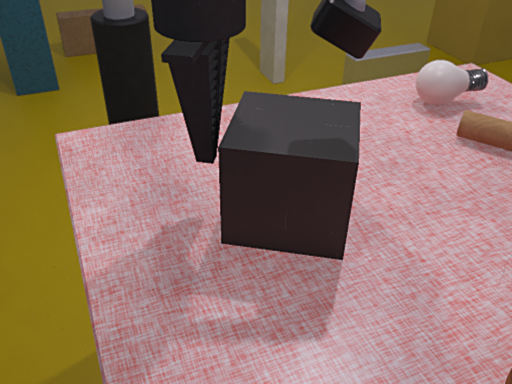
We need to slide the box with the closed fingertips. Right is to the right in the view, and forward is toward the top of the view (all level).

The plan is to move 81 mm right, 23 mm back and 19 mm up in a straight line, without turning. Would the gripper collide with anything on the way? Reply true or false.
true
